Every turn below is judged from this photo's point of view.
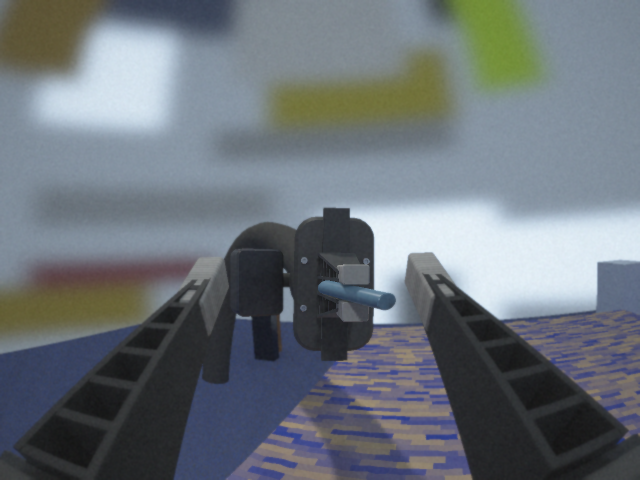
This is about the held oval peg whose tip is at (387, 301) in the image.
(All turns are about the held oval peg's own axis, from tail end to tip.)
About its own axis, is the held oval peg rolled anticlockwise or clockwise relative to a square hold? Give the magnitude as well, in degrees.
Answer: anticlockwise, 4.8 degrees
